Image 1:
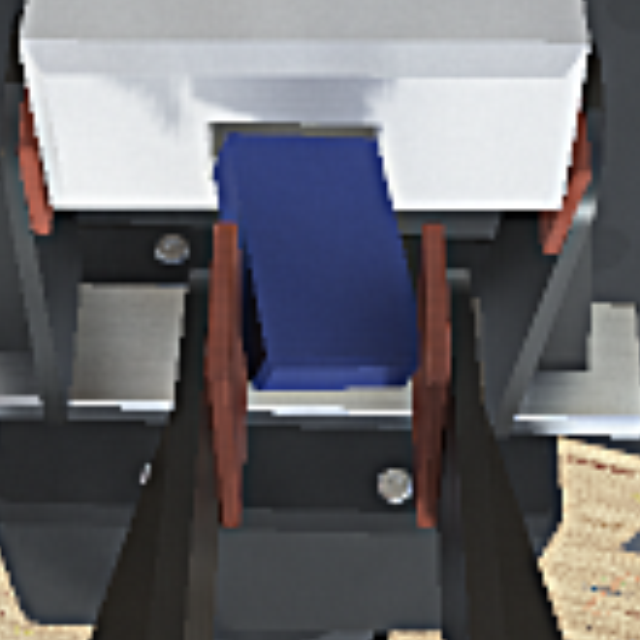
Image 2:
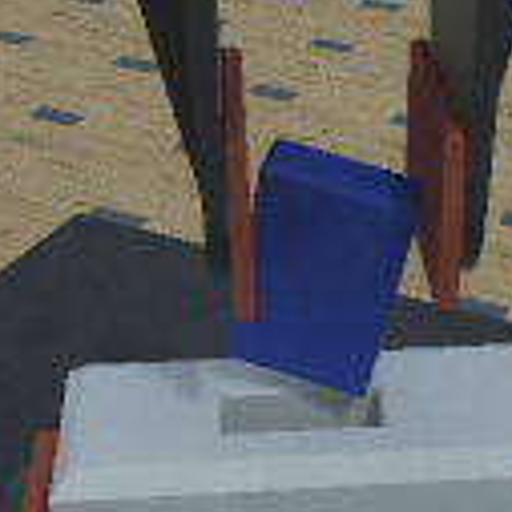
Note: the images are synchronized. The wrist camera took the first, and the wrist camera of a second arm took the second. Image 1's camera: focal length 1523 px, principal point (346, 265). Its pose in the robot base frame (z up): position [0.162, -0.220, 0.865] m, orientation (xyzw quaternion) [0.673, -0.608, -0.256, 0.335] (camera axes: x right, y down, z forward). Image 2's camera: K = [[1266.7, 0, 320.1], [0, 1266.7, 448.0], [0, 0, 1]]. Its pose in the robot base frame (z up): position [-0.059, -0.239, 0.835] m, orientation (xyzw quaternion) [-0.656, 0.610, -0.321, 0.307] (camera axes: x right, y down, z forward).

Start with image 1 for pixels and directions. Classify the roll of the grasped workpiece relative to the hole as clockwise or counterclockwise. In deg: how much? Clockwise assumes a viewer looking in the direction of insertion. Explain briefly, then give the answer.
Across its tip, its midline runs from (226, 145) to (359, 150)
Matched to the hole, that would run from (223, 158) to (363, 138)
So it's rolled about 17° clockwise
Final answer: 17° clockwise
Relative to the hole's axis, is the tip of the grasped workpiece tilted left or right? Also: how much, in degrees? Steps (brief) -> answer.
Tip at (294, 148)
20 mm back along its center line: (330, 326)
If it were straight, that would be at (289, 307)
The difference has a component of 41.5 px right
At about 10.96 px/mm, that's 41.5 / 10.96 = 3.8 mm
Its back end leans asin(3.8 / 20) = 11° that way, so its tip points left
Final answer: 11° left
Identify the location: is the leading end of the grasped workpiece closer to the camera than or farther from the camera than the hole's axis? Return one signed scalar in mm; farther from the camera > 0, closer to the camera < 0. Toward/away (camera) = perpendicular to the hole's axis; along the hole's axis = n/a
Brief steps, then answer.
Image 1: tip at (294, 148), hole at (293, 152)
Image 2: tip at (300, 364), hole at (301, 407)
Let g be the gap along the axis, d the offset away from image 1's camera, and s the offset to the right in image 1
s ≈ 0.0 mm
In image 1 it looks -0.4 mm out along the axis: 0.71 g + 0.7 d = -0.4
In image 2 it looks 4.7 mm out along the axis: 0.81 g - 0.58 d = 4.7
Solving: g = 3.1 mm, d = -3.7 mm
Final answer: -3.7
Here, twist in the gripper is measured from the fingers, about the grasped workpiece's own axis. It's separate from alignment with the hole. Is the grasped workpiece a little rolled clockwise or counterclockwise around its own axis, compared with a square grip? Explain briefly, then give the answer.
Across its tip, its midline runs from (226, 145) to (359, 150)
Square in the fingers, that would run from (223, 158) to (363, 137)
So it's rolled about 18° clockwise
Final answer: Clockwise
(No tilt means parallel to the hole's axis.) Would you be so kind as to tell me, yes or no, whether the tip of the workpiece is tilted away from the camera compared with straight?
No
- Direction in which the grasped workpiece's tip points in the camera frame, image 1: [-0.18, -0.85, 0.49]
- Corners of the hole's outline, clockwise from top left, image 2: (223, 392), (375, 385), (382, 423), (224, 431)
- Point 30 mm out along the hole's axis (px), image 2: (294, 146)
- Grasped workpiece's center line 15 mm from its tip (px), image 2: (326, 257)
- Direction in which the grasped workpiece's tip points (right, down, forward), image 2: [-0.18, 0.67, 0.72]
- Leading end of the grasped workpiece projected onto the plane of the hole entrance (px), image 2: (301, 388)
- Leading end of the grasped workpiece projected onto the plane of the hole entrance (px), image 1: (294, 126)
